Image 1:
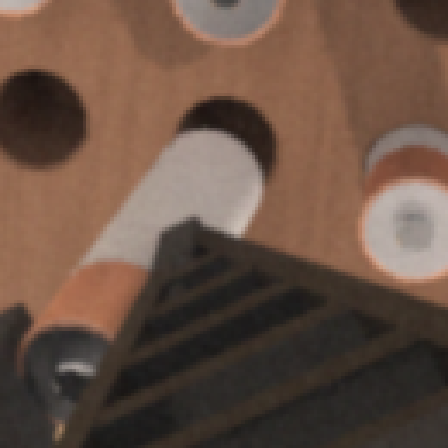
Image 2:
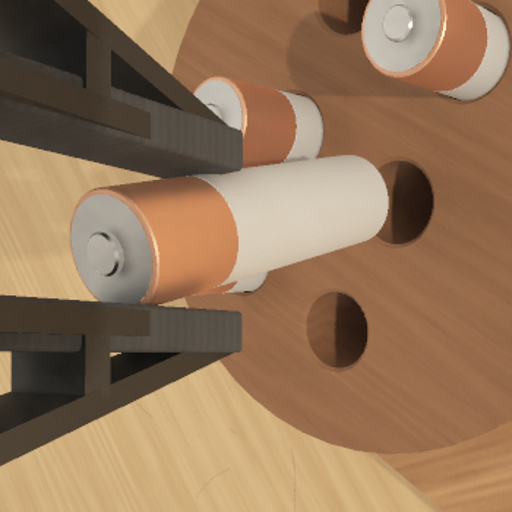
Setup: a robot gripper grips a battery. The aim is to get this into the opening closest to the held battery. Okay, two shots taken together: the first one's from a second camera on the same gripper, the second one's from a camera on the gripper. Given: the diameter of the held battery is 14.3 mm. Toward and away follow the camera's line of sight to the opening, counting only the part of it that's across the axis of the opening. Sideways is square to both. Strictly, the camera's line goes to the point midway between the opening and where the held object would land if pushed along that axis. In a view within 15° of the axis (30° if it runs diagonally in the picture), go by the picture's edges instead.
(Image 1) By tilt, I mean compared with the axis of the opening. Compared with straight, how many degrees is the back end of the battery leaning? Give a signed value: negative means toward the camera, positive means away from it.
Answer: +8°
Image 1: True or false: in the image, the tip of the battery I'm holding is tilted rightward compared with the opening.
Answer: True
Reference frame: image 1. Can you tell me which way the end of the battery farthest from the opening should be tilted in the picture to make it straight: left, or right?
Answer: Right
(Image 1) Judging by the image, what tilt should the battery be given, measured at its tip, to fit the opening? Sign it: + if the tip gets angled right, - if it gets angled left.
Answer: -5°
